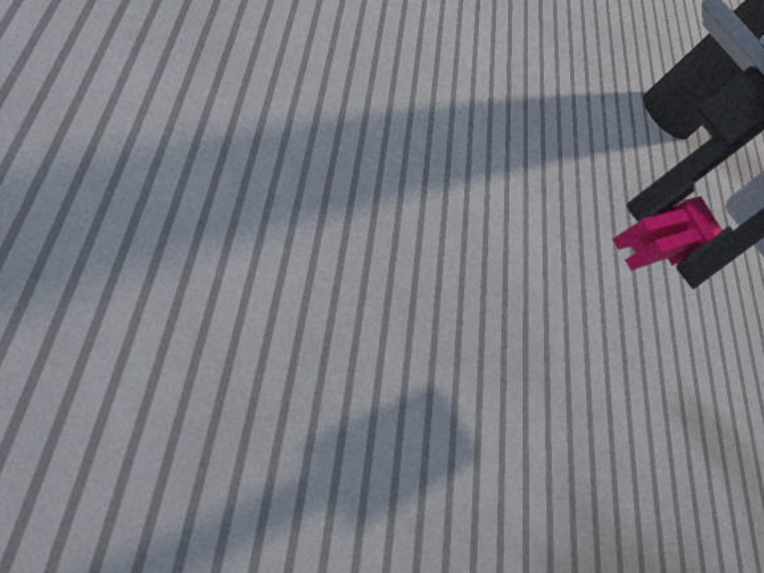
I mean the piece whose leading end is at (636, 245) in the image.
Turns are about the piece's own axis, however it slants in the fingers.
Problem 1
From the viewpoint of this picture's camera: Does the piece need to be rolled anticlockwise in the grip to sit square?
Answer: Yes
